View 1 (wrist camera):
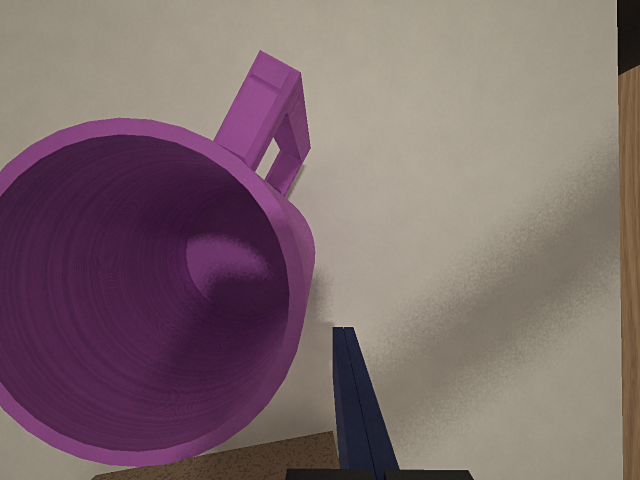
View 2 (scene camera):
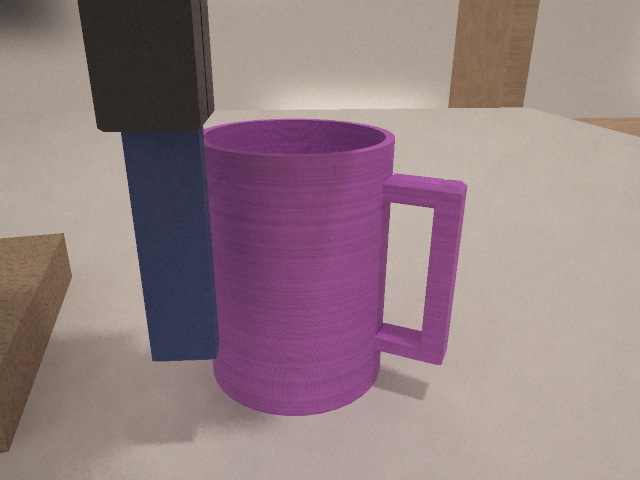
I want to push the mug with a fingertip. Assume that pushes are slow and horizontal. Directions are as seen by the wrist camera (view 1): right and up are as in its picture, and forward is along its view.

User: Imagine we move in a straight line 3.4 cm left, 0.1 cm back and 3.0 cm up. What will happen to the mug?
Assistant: It slides along with almost no turn.

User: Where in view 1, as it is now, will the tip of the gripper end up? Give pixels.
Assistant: [266, 282]

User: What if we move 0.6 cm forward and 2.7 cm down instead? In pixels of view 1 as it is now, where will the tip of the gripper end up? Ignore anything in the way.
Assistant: [341, 400]

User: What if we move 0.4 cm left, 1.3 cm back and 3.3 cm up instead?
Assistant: [335, 278]

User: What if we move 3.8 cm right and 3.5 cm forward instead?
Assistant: [405, 325]

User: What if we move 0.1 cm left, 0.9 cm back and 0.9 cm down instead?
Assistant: [341, 380]

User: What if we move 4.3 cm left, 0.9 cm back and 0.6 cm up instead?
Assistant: [240, 343]

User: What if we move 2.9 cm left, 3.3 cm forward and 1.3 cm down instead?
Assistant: [286, 349]
